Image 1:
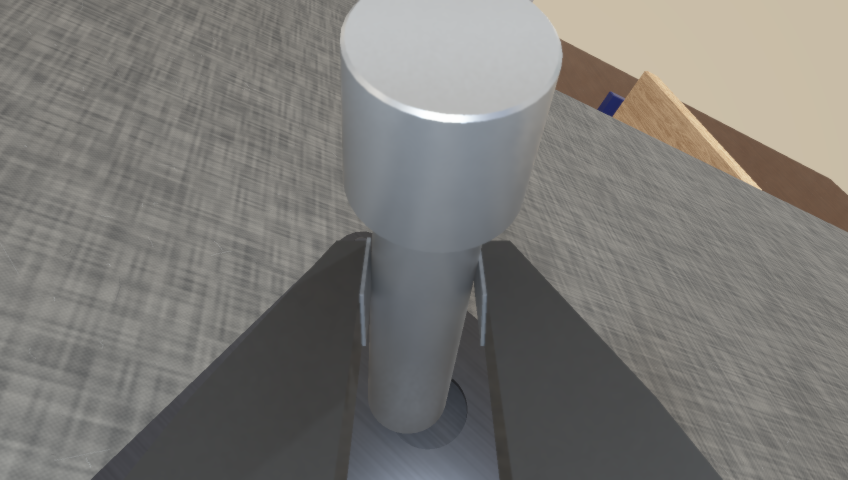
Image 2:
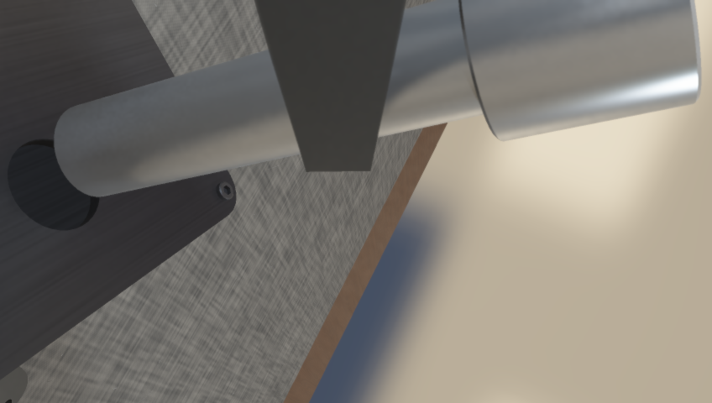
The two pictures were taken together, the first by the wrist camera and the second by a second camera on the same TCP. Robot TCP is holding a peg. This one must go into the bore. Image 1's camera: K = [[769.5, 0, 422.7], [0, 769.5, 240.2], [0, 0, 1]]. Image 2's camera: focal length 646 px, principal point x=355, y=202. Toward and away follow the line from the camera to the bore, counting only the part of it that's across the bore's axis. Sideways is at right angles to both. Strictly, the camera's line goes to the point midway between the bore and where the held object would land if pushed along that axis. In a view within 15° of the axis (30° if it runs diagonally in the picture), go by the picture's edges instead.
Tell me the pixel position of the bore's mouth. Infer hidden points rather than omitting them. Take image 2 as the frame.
x=56, y=184

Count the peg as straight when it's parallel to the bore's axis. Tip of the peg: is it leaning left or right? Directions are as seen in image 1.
Left.

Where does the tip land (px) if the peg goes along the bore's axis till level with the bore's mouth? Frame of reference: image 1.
x=407, y=403

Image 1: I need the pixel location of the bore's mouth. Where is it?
x=428, y=408

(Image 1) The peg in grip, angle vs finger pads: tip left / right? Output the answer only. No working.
Left

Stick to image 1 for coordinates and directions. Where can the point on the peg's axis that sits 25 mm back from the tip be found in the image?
x=413, y=343

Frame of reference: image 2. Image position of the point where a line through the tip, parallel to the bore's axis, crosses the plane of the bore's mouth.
x=67, y=165

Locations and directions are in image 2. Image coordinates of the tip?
x=92, y=150

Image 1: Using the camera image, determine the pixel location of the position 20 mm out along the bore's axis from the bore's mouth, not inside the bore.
x=428, y=390

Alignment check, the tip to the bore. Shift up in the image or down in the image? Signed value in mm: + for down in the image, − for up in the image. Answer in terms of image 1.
1

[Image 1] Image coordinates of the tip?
x=407, y=396

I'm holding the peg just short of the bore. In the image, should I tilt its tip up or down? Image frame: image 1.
Up
